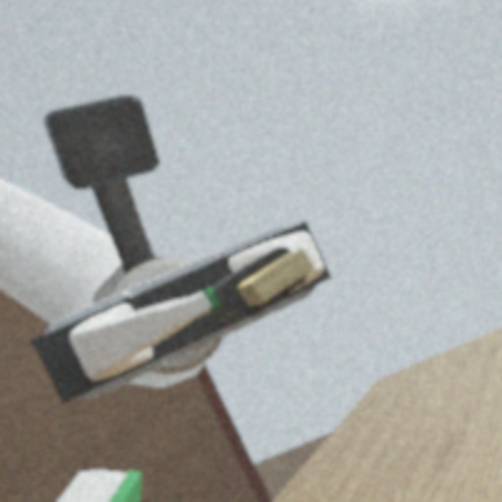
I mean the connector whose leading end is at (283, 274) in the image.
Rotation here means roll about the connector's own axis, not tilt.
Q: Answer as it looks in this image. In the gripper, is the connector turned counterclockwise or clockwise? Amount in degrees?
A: 9° counterclockwise

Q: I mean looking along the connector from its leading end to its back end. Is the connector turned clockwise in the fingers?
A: No

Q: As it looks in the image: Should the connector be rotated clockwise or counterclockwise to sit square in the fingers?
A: Clockwise

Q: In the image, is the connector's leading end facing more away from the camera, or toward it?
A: Toward

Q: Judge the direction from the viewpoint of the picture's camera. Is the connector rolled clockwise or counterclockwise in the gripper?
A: Counterclockwise
